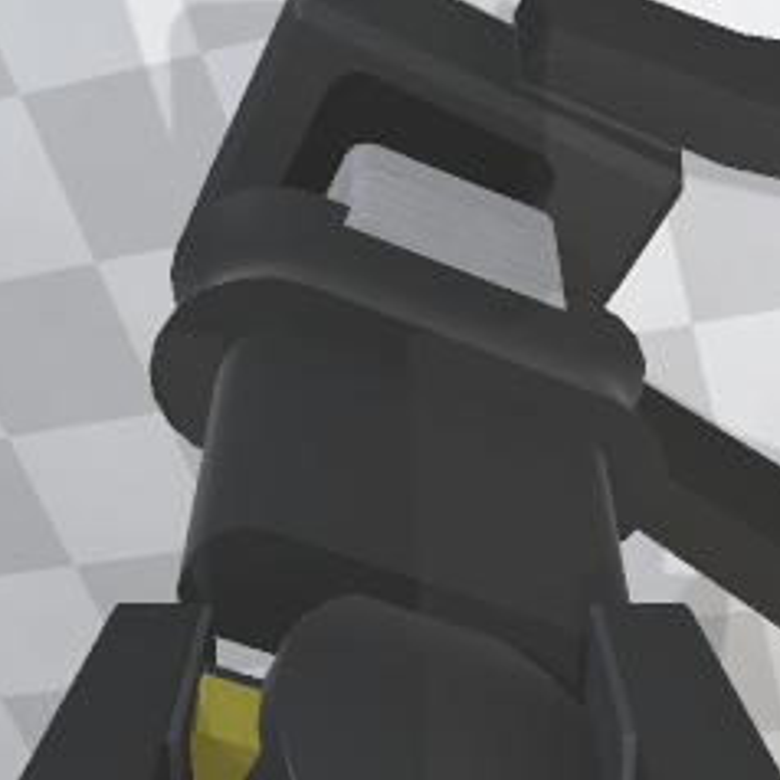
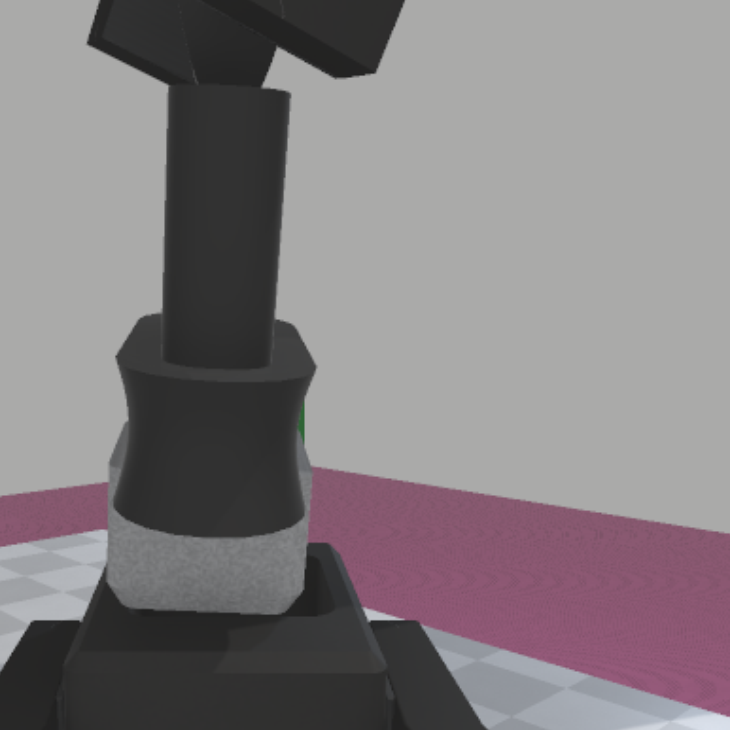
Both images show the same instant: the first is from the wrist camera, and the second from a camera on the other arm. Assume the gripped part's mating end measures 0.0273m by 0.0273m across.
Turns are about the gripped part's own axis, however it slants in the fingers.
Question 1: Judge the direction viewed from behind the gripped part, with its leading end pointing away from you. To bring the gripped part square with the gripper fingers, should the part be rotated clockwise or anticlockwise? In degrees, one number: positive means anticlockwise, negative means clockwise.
+24
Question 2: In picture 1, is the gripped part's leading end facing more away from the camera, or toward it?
away
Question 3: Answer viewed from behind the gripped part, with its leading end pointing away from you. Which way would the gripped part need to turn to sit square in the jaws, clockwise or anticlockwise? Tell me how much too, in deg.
24° anticlockwise
